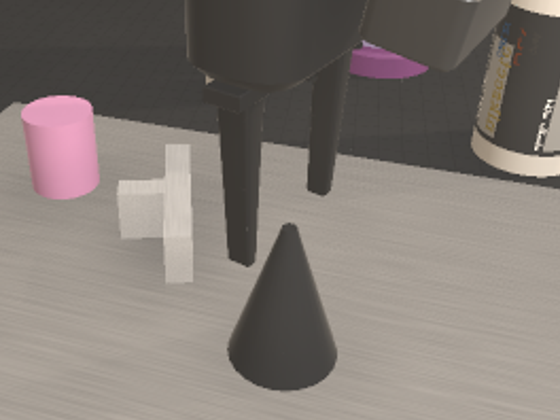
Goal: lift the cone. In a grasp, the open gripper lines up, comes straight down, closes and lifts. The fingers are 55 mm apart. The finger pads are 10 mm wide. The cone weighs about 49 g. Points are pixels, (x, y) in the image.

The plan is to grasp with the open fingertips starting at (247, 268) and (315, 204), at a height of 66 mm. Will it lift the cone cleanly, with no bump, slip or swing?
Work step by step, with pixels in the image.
Way in: clear.
The fingers overlap it by 3 mm from their tips.
Width at the pads: 8 mm
Once gripped, the pads press on it about 20° from head-on.
Weight: about 49 g
Center of mass: (284, 317), 1 mm horizontally from the middle of where it's gripped
The pads can hold that.
Answer: Yes
